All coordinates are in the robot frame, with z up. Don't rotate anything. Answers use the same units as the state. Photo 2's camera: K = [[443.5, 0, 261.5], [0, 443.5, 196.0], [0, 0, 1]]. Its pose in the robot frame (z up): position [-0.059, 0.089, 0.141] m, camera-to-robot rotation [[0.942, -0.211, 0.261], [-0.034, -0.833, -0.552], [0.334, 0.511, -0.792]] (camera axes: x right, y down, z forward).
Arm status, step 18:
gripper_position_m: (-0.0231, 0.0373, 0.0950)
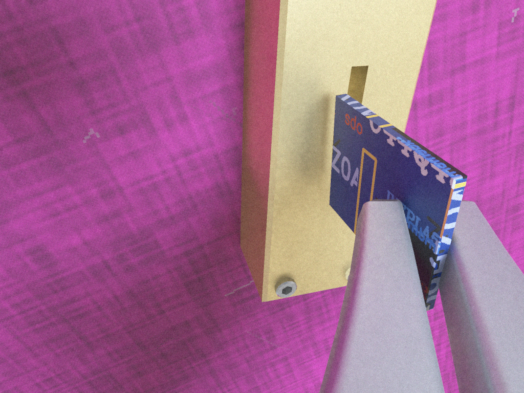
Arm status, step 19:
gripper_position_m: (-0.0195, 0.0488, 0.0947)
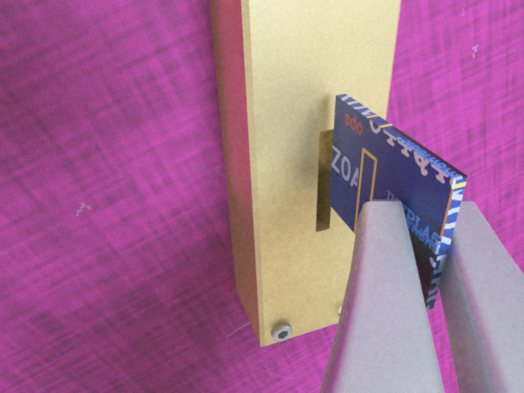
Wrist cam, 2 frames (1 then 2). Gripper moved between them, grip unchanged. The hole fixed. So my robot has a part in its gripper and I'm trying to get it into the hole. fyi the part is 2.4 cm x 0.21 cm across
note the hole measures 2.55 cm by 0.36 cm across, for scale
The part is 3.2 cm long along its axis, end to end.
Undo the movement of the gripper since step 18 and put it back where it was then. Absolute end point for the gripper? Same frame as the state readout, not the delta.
(-0.0231, 0.0373, 0.0950)
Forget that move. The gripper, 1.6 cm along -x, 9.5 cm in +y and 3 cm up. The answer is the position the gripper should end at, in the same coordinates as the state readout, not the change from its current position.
(-0.0355, 0.1438, 0.1247)
